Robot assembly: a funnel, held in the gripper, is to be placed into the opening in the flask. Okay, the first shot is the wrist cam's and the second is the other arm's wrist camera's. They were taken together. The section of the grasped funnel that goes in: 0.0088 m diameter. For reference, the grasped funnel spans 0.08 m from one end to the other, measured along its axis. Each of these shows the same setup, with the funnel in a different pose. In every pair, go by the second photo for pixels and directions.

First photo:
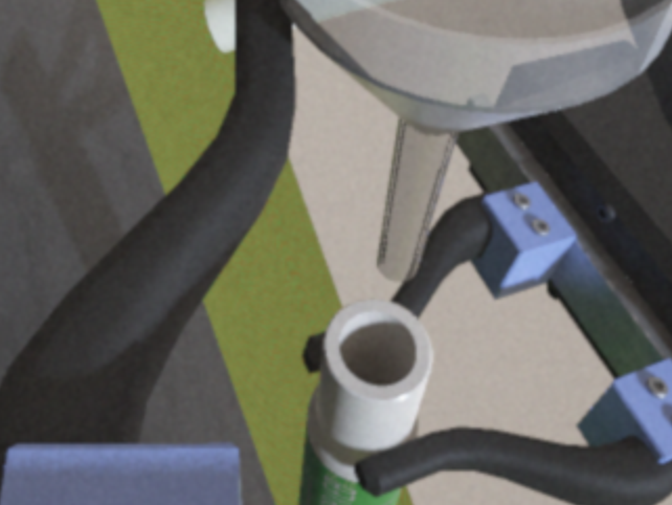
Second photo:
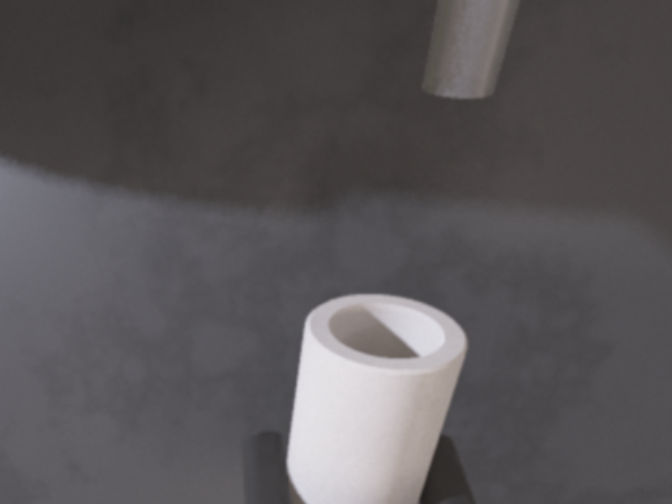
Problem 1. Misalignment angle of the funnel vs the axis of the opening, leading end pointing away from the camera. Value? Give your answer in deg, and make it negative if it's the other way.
0
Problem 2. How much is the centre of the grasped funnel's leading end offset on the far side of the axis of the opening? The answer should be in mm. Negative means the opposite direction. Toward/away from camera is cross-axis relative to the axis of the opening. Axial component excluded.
-0.9
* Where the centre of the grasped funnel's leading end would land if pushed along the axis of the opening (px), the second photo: (398, 334)

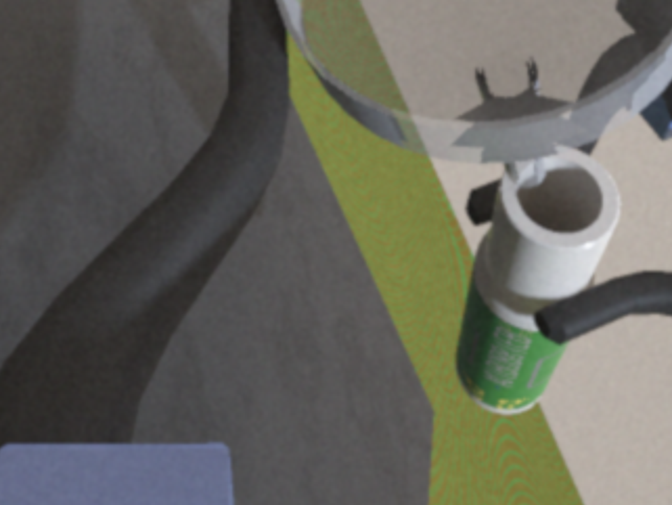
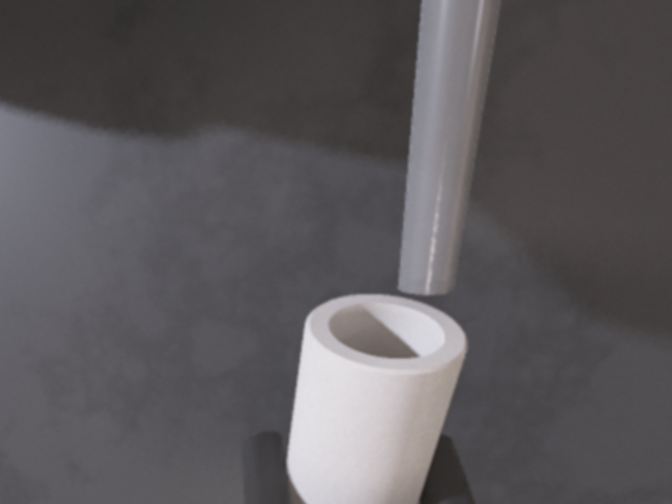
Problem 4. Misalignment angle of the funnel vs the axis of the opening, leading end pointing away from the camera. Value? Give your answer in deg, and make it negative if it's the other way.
-12
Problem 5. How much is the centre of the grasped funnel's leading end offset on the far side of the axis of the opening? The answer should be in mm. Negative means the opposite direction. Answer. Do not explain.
5.6
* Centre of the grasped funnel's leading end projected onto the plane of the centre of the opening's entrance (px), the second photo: (418, 315)

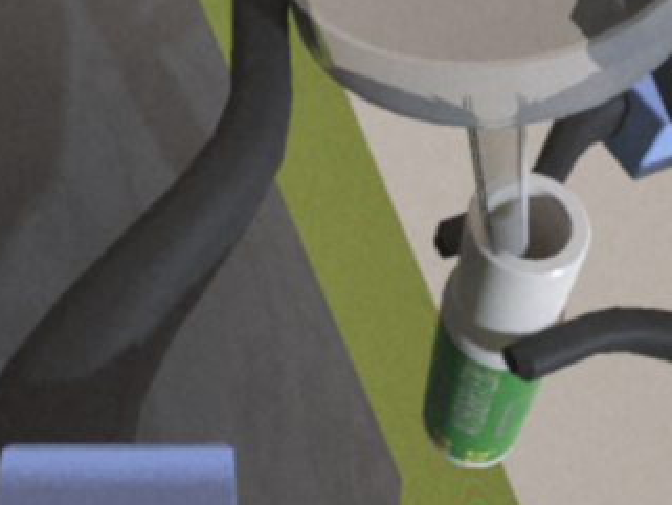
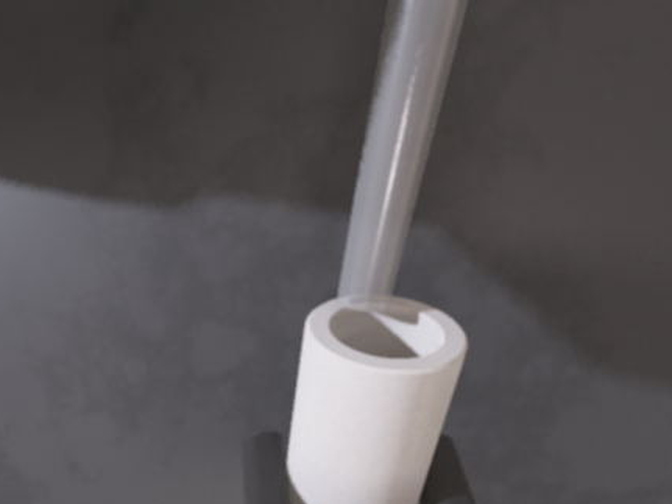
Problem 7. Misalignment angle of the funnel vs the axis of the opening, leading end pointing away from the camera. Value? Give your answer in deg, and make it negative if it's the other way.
-9
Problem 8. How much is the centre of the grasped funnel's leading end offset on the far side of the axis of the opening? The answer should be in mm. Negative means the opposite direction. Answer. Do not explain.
5.1
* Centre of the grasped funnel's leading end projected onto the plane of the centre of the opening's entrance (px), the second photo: (361, 308)
